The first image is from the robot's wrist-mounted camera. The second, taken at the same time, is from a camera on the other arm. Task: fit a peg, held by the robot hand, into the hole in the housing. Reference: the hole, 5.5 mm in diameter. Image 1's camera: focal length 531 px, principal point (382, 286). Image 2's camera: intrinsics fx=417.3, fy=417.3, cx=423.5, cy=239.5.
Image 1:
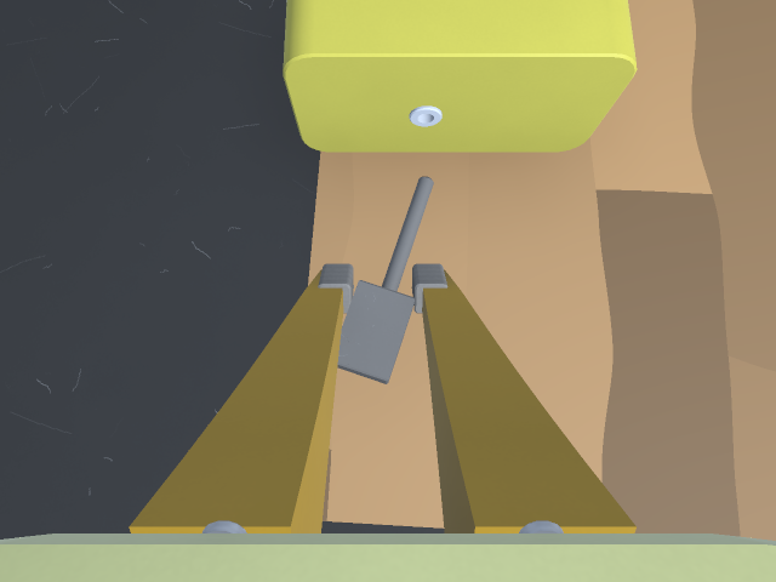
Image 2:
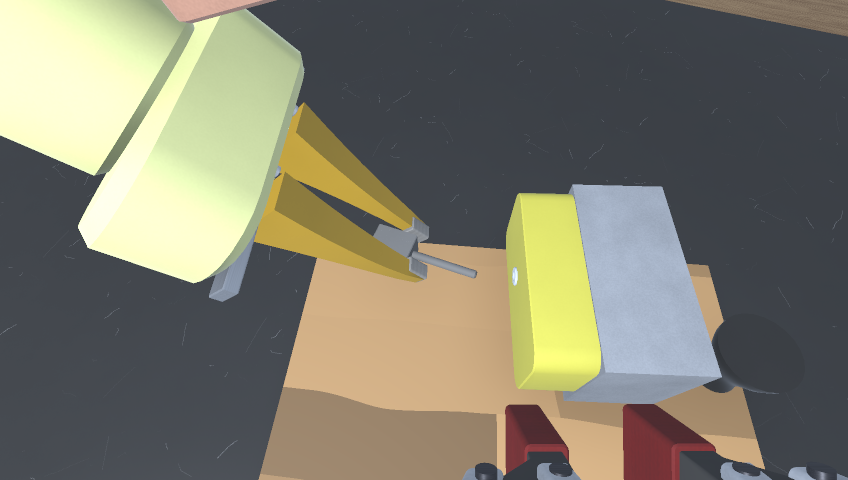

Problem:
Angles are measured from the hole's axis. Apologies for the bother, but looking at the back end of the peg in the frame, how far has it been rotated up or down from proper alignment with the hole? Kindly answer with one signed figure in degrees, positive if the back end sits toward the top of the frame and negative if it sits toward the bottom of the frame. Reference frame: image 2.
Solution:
+16°
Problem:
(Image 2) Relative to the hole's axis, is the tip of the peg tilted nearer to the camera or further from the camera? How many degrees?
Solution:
9° nearer
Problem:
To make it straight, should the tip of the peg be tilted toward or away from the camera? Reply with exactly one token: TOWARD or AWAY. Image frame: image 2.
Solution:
AWAY
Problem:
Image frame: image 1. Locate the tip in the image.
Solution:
(427, 178)
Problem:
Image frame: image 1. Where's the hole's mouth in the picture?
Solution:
(425, 118)
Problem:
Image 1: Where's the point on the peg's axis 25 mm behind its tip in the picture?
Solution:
(402, 250)
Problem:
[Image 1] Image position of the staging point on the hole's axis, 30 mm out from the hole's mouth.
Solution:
(427, 204)
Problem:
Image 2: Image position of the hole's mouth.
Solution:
(513, 276)
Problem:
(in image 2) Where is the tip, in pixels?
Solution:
(476, 275)
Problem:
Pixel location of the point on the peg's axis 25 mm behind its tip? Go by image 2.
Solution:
(435, 261)
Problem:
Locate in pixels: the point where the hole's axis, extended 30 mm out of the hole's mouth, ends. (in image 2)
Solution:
(461, 274)
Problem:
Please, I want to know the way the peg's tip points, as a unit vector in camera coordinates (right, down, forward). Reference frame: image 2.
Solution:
[0.93, 0.29, -0.21]
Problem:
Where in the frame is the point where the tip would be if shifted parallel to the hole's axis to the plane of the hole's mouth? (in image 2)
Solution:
(513, 276)
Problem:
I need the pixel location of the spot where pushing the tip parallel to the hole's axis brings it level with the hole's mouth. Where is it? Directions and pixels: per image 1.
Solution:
(425, 118)
